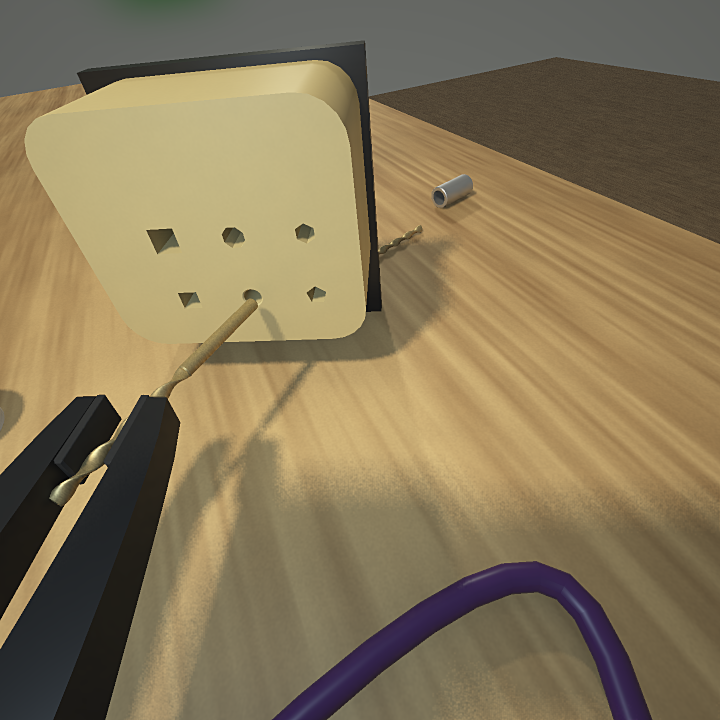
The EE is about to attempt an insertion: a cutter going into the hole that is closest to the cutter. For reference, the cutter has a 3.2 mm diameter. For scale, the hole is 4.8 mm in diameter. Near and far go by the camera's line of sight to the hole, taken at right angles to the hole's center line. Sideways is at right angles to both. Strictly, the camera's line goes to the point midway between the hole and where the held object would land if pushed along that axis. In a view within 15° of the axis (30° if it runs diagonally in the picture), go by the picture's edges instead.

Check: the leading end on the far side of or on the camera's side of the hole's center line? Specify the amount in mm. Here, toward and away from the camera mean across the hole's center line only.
camera's side, 0.5 mm
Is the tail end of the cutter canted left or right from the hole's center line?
left
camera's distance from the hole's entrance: 11.8 cm
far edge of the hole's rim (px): (250, 304)
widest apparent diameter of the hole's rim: 19 px
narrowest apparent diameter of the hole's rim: 14 px
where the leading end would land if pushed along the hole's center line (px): (255, 297)
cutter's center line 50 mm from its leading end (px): (101, 455)
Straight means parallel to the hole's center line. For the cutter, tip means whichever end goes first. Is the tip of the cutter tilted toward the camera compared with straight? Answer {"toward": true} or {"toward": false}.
{"toward": true}
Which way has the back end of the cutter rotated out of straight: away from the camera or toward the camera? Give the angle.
Away from the camera, 11.6°
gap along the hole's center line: 2.5 mm
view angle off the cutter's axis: 53.3°
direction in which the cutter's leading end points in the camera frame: [0.41, -0.65, 0.64]
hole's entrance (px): (252, 297)
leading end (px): (253, 302)
